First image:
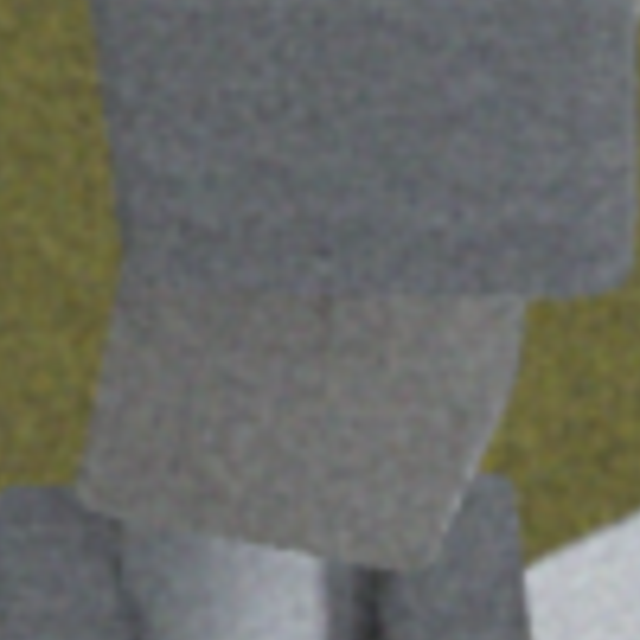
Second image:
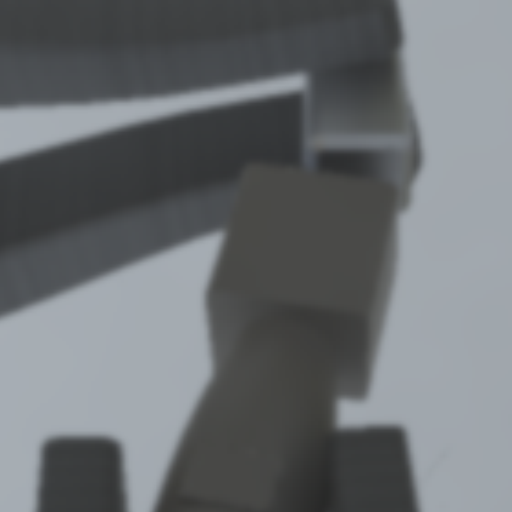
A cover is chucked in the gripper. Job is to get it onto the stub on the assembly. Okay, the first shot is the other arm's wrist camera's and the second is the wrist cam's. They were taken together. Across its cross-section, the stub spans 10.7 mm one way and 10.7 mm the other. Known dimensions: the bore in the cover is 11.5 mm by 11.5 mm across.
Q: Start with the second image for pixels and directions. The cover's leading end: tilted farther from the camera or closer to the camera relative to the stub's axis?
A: closer
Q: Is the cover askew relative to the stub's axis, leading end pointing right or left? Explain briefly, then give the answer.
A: Leading end at (323, 218)
30 mm back along its center line: (251, 475)
If it were straight, that would be at (328, 441)
The difference has a component of 80.5 px left
At about 11.71 px/mm, that's 80.5 / 11.71 = 6.9 mm
Its tail end leans asin(6.9 / 30) = 13° that way, so its leading end points right
So: right
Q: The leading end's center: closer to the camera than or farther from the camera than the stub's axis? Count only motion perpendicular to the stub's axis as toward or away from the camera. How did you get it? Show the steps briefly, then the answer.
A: The second image: leading end at (323, 218), stub at (359, 182)
The first image: leading end at (277, 394), stub at (242, 379)
Let g be the gap along the axis, d the offset away from the second image's camera, and s the offset to the right in the second image
s ≈ -3.7 mm
In the second image it looks 3.4 mm out along the axis: 0.63 g + 0.78 d + 0.01 s = 3.4
In the first image it looks 1.4 mm across the axis (right is positive): 0.99 d + 0.13 s = 1.4
Solving: g = 3.1 mm, d = 1.9 mm
So: farther
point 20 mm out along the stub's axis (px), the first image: (226, 40)
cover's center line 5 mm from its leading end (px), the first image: (295, 337)
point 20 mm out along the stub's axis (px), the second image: (367, 319)
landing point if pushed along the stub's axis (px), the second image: (322, 198)
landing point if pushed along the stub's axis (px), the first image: (278, 442)
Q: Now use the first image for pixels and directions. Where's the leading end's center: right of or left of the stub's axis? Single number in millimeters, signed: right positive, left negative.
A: 1.5
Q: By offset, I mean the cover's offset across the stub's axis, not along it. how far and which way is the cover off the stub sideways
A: 1.5 mm right
